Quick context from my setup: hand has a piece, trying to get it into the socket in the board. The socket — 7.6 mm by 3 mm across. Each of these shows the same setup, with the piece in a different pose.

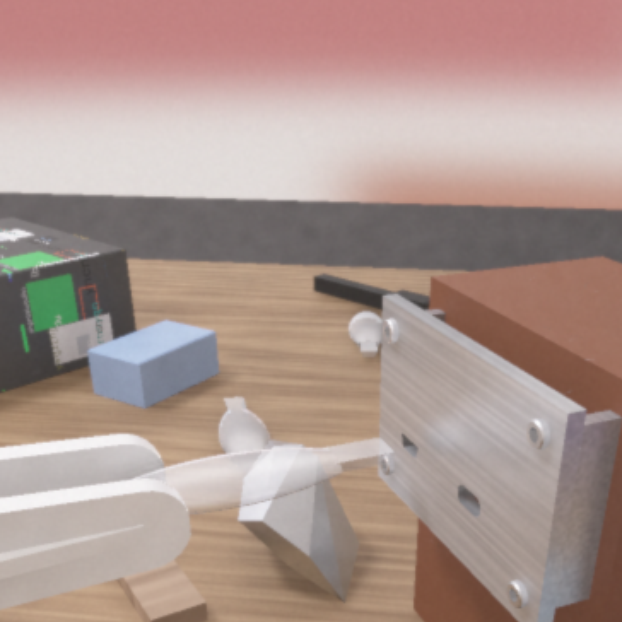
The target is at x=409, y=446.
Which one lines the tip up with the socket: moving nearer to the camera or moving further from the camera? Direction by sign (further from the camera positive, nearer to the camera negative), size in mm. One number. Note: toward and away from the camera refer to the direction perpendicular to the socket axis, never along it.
0.0

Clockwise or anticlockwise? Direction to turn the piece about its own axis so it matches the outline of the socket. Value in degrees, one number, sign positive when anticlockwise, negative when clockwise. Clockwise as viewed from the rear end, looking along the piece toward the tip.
0

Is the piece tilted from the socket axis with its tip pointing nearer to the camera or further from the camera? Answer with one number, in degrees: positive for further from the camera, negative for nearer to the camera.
0
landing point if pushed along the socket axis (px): x=409, y=446
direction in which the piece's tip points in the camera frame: [0.92, -0.20, 0.33]

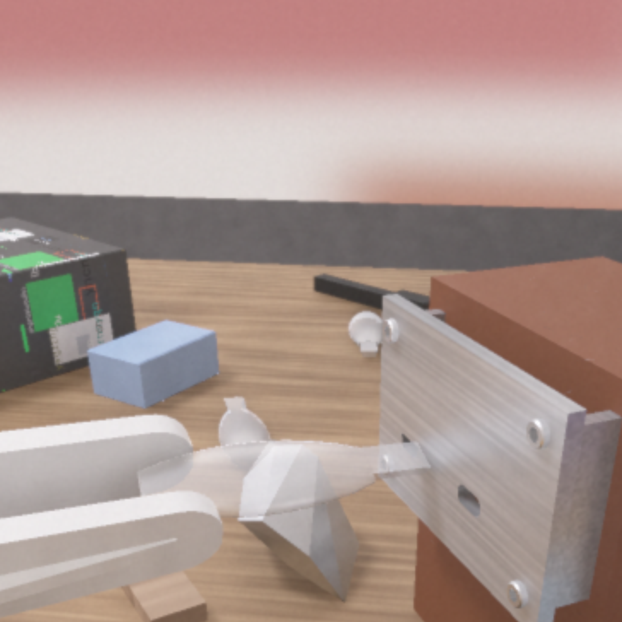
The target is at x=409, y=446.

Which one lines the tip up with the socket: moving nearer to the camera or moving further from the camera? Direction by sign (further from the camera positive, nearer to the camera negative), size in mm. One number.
5.8

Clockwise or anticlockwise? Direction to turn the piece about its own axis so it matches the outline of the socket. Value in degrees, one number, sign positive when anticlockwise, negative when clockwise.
19

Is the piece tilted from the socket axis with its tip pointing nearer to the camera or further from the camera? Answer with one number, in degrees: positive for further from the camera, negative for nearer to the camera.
0
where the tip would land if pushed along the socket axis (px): x=424, y=458
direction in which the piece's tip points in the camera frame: [0.93, -0.13, 0.33]

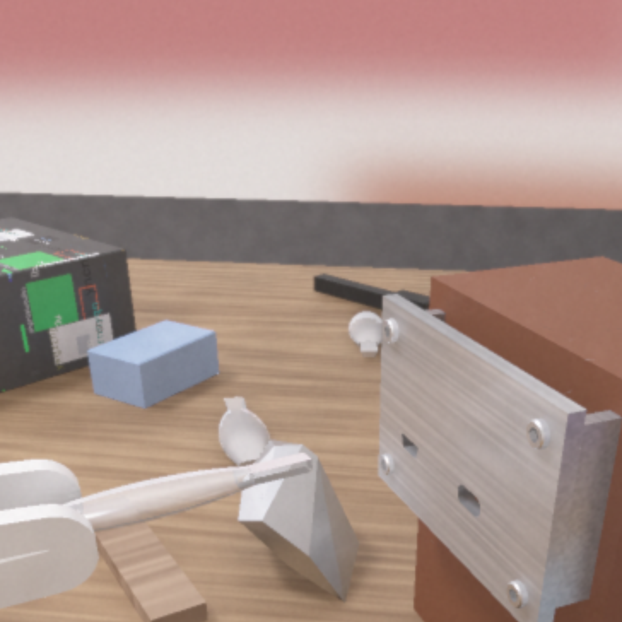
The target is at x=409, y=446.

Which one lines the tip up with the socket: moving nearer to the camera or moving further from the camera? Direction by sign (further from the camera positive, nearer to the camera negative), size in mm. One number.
-2.4

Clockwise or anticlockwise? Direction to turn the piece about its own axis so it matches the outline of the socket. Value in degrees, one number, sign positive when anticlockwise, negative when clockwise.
-16

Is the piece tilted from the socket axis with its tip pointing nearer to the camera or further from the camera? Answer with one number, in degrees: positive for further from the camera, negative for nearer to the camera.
-8
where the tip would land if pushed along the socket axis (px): x=404, y=444
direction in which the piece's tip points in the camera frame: [0.95, -0.24, 0.20]

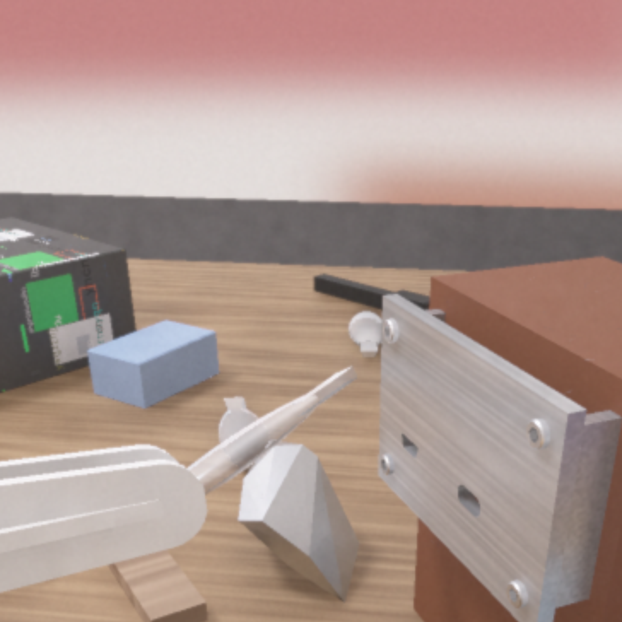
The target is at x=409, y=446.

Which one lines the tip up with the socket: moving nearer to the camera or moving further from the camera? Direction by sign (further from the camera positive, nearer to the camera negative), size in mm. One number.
-15.9

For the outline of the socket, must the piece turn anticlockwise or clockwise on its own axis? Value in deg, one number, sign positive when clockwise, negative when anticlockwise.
28

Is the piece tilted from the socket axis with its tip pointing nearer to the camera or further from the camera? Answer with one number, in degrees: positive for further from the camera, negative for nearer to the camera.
11
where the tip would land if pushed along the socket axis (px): x=366, y=371
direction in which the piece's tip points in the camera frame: [0.71, -0.57, 0.41]

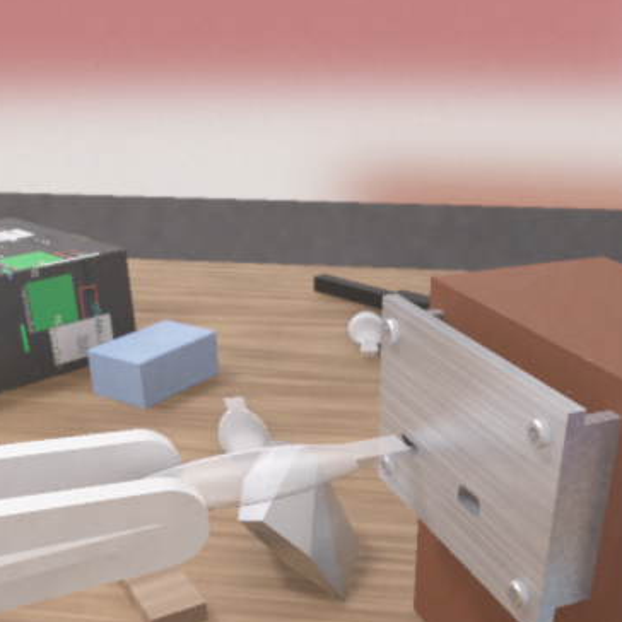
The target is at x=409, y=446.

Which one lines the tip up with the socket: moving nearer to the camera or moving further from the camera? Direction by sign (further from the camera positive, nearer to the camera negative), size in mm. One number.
0.1

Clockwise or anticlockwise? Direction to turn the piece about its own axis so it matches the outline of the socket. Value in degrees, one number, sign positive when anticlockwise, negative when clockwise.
0

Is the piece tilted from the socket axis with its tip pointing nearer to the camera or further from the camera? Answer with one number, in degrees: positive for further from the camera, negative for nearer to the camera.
0
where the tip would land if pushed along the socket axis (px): x=409, y=446
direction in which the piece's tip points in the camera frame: [0.92, -0.20, 0.33]

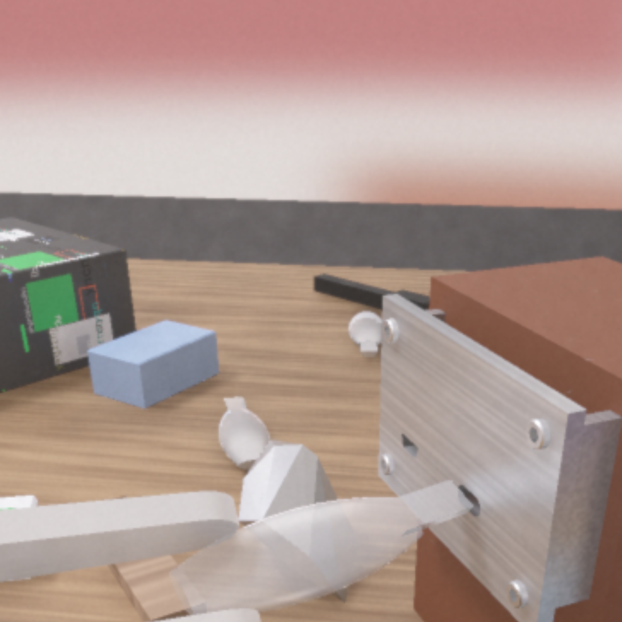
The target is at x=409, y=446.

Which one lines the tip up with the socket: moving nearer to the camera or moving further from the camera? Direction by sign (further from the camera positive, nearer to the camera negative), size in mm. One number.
19.6

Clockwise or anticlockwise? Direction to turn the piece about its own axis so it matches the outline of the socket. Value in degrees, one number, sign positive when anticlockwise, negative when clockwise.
19

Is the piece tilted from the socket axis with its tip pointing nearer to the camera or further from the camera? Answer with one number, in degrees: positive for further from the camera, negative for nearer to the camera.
9
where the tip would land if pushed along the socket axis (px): x=465, y=496
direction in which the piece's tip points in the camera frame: [0.84, -0.29, 0.46]

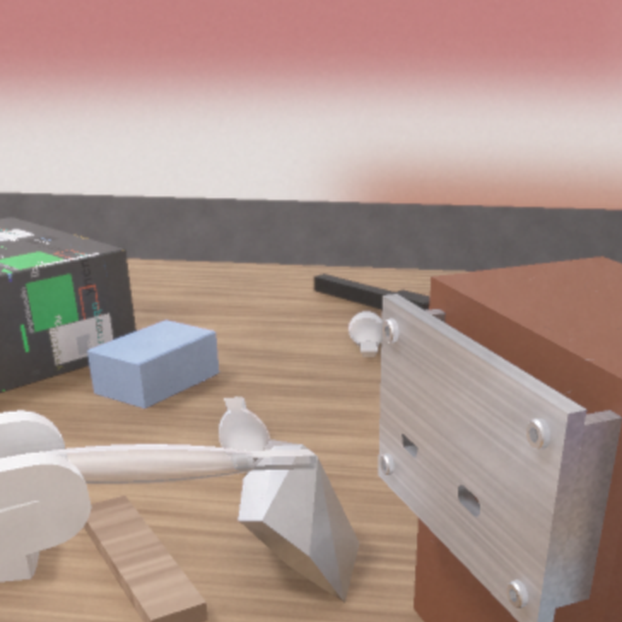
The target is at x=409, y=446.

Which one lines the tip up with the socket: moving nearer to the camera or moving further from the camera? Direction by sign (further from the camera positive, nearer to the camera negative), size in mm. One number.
3.6

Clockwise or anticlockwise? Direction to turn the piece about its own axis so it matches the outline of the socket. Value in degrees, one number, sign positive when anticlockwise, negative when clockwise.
-17

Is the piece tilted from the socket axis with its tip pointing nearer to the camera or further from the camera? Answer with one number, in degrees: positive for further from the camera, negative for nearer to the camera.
-7
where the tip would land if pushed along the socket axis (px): x=416, y=440
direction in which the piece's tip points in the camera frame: [0.97, -0.04, 0.23]

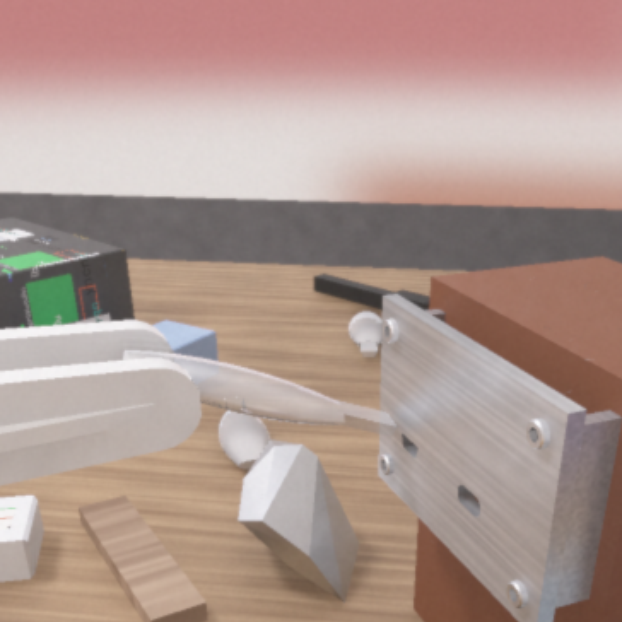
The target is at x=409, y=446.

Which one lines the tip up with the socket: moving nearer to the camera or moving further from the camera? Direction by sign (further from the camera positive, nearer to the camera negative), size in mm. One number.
-4.4

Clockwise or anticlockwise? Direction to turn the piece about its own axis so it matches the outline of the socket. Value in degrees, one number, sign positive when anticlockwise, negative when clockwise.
2

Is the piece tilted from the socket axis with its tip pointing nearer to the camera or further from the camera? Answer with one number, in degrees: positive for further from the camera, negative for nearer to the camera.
3
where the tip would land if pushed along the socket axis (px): x=396, y=424
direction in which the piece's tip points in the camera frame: [0.91, 0.17, 0.38]
